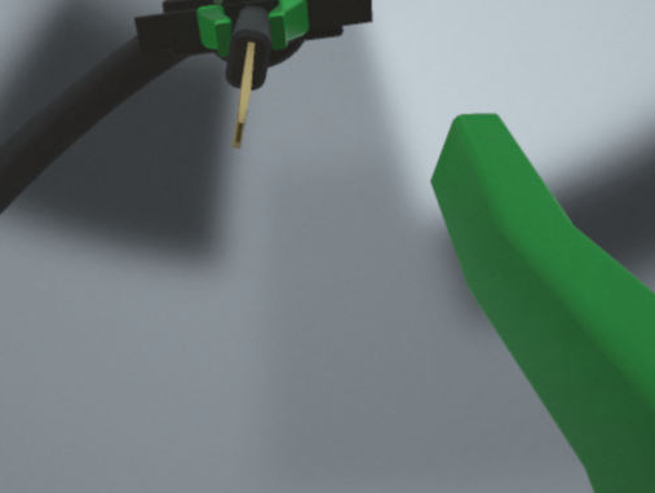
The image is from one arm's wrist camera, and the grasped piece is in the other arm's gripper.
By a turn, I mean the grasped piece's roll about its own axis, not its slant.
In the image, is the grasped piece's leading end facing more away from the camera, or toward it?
toward
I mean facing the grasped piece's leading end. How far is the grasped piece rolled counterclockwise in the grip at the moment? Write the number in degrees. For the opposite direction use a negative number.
-17.5
